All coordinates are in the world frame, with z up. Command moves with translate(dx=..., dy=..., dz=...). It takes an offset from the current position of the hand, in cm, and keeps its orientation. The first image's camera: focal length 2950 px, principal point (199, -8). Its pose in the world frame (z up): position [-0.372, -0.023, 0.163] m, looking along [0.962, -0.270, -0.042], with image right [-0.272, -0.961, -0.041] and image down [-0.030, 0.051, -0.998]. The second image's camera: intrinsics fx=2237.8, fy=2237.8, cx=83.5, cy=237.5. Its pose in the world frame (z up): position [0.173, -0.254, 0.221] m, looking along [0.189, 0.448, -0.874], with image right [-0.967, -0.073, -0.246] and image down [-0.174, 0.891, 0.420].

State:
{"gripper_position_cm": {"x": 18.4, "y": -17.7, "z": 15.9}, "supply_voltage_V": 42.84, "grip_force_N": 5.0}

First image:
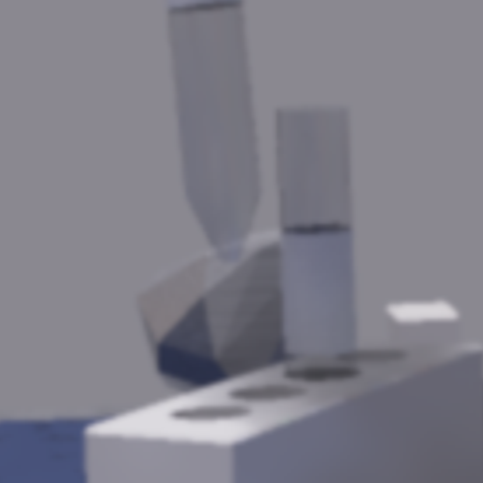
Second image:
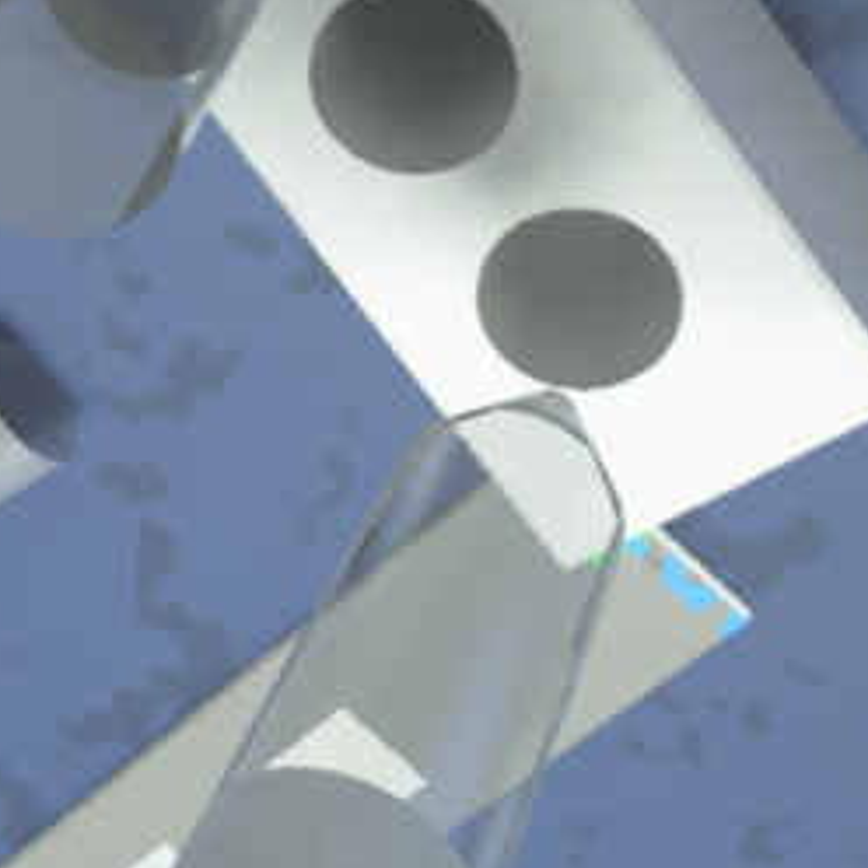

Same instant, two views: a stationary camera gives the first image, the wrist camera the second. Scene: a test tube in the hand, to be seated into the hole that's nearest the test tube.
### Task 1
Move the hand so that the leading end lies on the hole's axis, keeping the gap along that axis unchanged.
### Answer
translate(dx=-0.1, dy=0.6, dz=0.0)
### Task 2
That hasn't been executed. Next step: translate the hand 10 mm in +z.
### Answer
translate(dx=0.0, dy=0.0, dz=1.0)
